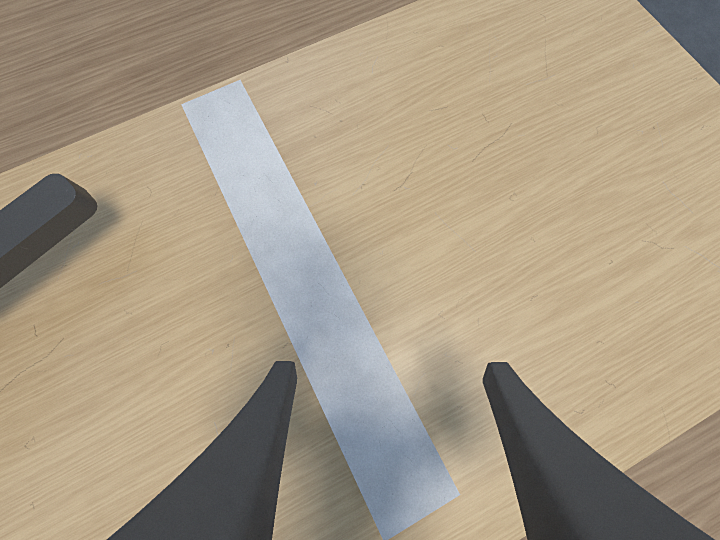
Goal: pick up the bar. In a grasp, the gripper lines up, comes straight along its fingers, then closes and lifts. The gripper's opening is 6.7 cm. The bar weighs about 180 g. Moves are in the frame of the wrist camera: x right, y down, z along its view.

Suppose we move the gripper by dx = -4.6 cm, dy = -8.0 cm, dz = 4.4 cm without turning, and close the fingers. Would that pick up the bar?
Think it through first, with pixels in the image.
Open fingertips: (218, 178) and (355, 178)
Their height above the table: 4.5 cm
Way in: clear.
Between the pads: nothing. They close 2.6 cm to the side of it.
Answer: No.
